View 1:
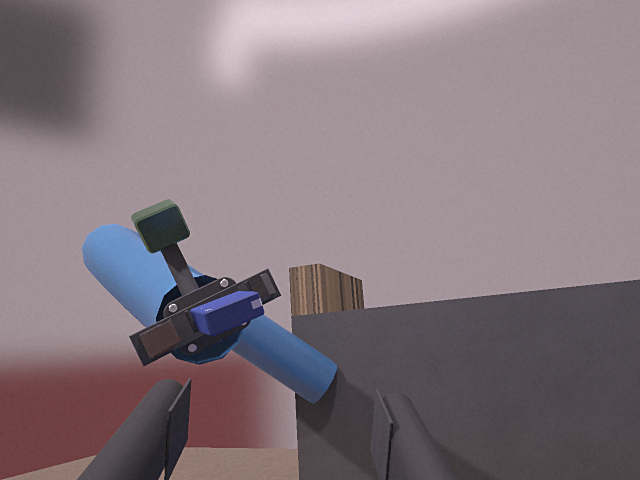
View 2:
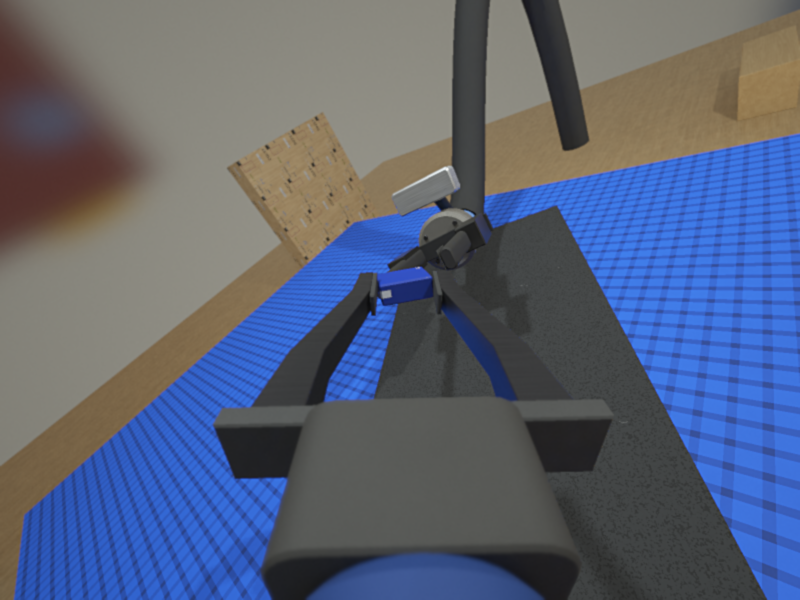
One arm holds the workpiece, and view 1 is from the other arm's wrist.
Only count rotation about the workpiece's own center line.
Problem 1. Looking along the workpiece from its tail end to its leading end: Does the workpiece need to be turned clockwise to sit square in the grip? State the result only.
Yes
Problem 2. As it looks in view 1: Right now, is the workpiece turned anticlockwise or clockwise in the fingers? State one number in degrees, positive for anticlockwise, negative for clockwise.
-7
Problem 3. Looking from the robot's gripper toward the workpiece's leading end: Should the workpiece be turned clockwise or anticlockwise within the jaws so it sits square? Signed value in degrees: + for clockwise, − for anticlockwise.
7
